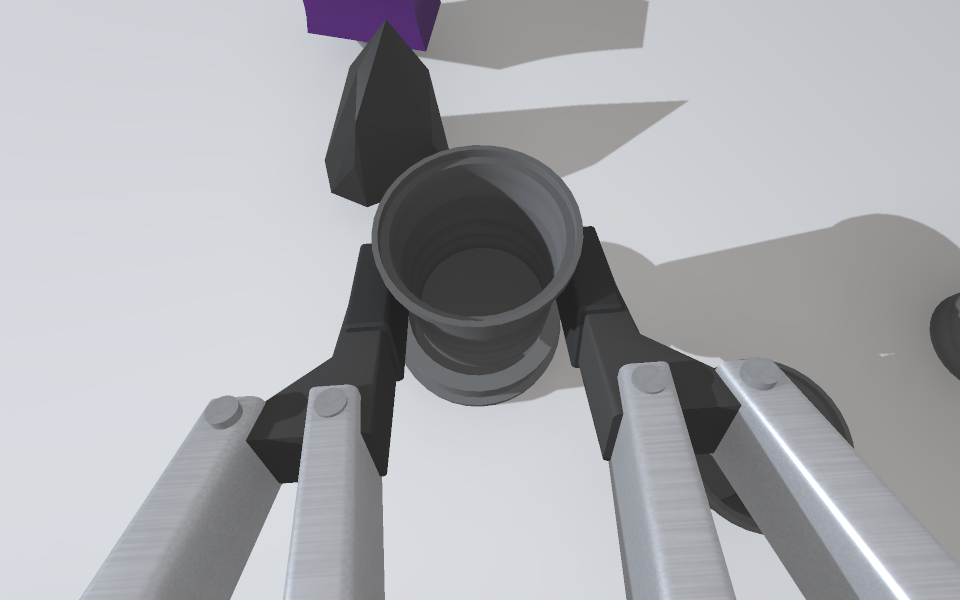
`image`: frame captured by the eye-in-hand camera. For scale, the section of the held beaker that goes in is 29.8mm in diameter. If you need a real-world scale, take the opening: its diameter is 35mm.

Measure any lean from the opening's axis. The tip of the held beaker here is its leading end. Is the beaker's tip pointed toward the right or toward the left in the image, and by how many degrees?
Toward the right, 2°

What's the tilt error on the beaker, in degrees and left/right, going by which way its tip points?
2° right

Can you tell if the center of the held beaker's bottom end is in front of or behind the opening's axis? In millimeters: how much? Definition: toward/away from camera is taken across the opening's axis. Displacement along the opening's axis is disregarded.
In front, 3.0 mm

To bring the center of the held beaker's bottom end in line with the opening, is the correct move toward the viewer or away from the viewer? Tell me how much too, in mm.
Away, 3.0 mm

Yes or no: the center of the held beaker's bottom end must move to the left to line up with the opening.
Yes

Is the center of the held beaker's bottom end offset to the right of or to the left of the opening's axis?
Right

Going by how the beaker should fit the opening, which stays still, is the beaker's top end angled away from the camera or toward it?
The top end is angled 6 degrees away from the camera.

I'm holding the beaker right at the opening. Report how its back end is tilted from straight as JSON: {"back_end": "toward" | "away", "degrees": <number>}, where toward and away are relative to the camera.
{"back_end": "away", "degrees": 6}
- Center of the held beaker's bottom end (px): [482, 303]
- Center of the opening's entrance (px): [476, 306]
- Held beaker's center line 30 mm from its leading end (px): [476, 233]
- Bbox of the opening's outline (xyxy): [408, 243, 545, 375]
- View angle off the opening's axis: 17 deg
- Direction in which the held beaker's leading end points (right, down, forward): [0.05, 0.40, 0.91]
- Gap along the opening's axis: 12.8 mm
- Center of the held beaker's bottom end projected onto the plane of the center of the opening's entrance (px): [482, 318]
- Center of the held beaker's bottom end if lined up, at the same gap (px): [476, 290]
